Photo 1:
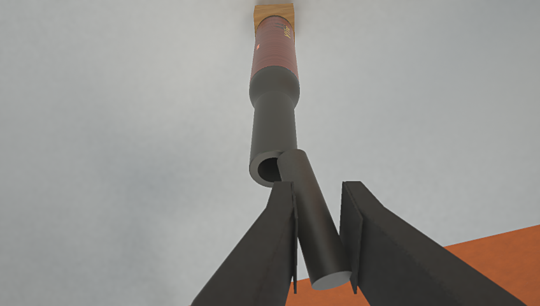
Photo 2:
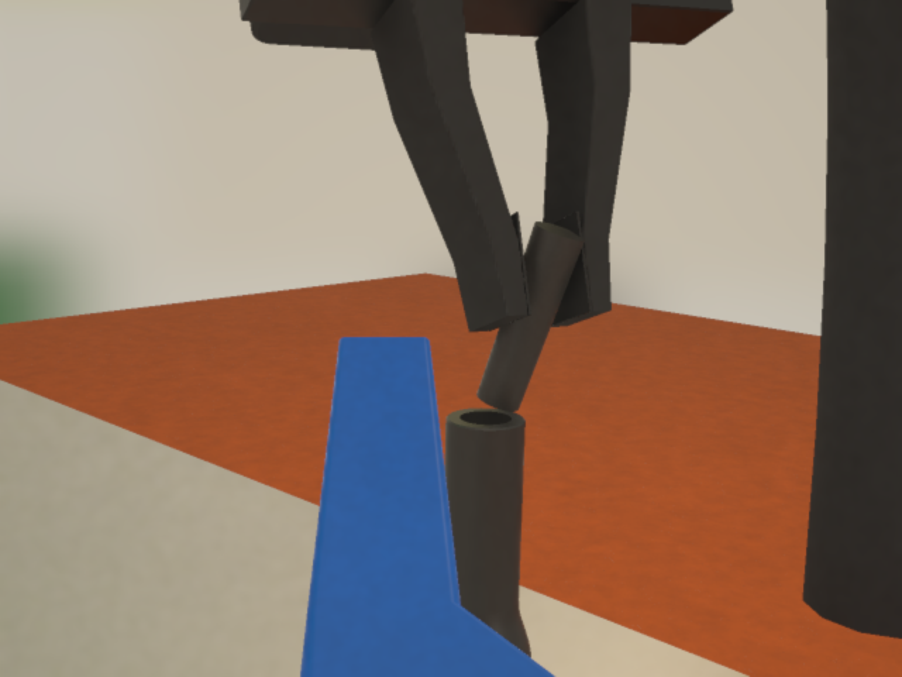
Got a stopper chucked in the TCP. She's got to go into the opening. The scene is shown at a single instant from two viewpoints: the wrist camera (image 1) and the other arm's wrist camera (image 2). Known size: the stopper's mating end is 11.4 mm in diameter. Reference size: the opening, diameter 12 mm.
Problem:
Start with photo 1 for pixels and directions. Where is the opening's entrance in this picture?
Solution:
(273, 170)
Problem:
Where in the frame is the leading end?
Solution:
(291, 159)
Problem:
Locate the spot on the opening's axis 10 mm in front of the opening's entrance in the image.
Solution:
(273, 189)
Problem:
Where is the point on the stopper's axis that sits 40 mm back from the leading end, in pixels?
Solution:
(329, 269)
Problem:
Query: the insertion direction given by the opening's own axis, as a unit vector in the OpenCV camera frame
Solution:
[0.01, -0.61, 0.79]
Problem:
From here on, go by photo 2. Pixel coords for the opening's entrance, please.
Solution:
(485, 417)
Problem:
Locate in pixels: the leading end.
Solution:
(497, 401)
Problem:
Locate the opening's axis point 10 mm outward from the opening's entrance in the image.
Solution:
(486, 375)
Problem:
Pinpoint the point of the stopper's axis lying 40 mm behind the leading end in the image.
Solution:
(554, 245)
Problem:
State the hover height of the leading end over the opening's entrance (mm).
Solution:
1.8 mm
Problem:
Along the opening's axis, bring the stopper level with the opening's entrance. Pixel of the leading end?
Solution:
(497, 408)
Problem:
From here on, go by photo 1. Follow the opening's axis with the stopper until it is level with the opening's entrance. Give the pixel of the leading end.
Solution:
(291, 156)
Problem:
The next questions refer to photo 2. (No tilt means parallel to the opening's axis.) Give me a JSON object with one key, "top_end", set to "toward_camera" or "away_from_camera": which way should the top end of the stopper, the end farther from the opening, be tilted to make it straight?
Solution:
{"top_end": "away_from_camera"}
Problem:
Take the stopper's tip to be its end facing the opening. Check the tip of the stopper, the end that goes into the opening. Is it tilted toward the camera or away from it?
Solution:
Away from it
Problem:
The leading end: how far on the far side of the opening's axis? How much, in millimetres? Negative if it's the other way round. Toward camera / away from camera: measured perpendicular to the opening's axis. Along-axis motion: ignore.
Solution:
8.7
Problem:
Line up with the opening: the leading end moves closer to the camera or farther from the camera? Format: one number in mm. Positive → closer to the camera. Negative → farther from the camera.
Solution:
8.7
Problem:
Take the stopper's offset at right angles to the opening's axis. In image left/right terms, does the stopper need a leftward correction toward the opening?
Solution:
Yes
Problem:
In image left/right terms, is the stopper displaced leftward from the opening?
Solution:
No
